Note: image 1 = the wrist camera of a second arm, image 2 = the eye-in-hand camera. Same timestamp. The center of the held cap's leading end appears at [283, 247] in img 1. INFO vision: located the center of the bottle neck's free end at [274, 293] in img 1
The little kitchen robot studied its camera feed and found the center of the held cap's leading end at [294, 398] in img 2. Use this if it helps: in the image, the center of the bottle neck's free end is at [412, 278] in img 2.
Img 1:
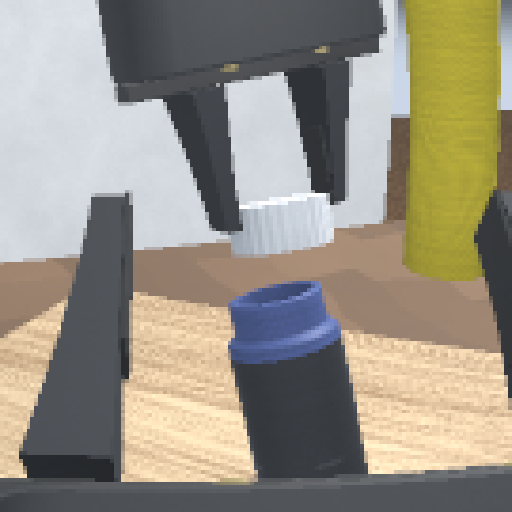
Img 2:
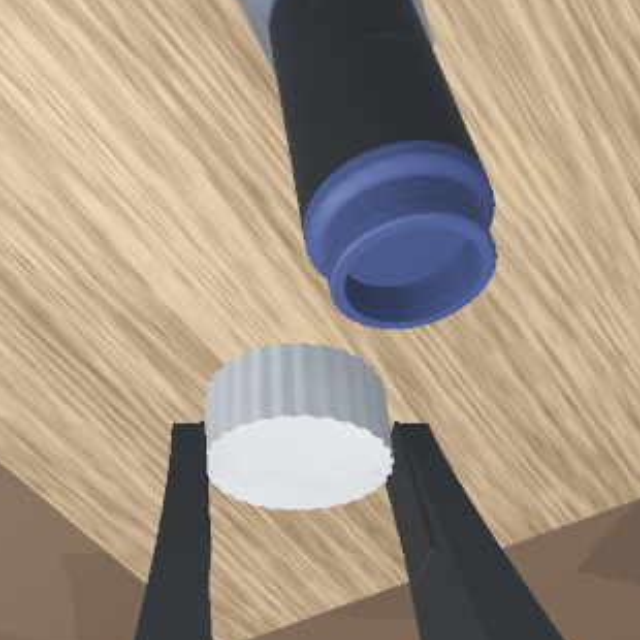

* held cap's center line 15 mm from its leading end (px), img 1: [277, 203]
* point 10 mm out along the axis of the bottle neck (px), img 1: [267, 262]
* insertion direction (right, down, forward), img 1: [0.23, 0.97, -0.01]
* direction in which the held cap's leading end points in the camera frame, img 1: [0.16, 0.99, -0.05]
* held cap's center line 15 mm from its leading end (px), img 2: [296, 463]
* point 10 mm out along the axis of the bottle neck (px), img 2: [423, 319]
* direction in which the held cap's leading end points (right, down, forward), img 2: [0.08, -0.80, 0.60]
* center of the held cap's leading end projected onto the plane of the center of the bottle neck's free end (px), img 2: [289, 362]
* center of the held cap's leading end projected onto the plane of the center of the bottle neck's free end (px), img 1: [289, 272]
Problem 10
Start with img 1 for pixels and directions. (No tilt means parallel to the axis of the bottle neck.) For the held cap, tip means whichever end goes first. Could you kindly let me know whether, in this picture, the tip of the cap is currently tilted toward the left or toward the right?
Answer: The tip is tilted toward the left.
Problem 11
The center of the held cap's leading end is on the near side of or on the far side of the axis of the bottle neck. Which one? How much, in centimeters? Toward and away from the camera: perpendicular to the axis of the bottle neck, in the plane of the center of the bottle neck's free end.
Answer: far side, 3.04 cm
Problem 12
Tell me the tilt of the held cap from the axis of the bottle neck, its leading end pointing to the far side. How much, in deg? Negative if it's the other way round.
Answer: -2
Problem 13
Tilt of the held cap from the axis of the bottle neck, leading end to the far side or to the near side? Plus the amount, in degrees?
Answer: near side, 2°
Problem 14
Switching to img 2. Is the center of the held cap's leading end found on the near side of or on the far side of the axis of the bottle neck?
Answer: far side
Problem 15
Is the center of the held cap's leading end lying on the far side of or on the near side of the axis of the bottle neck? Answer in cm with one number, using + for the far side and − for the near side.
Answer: 1.75
